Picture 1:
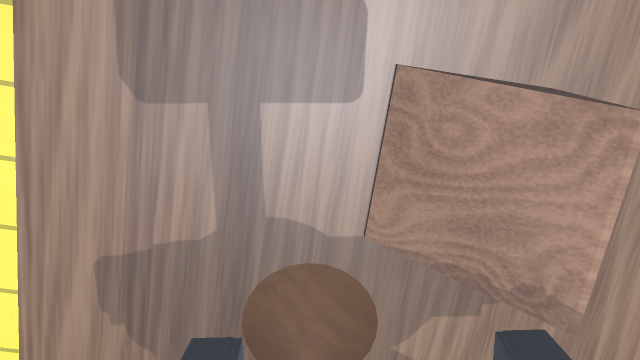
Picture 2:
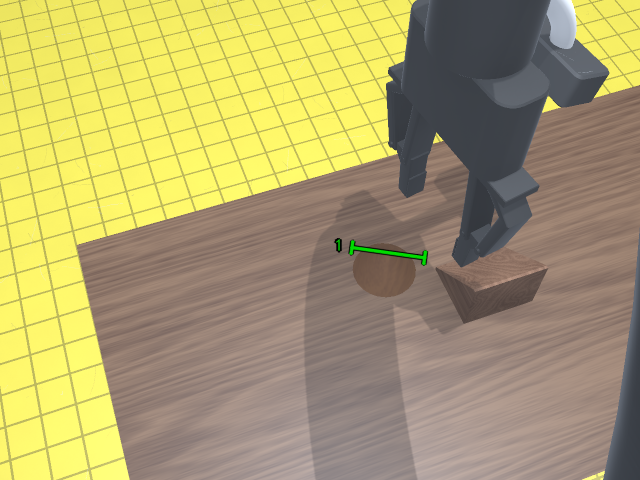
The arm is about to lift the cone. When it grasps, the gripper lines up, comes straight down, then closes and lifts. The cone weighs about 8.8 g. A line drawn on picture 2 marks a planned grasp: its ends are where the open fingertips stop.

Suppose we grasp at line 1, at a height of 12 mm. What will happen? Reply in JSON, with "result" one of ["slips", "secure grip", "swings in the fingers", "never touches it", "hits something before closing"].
{"result": "slips"}
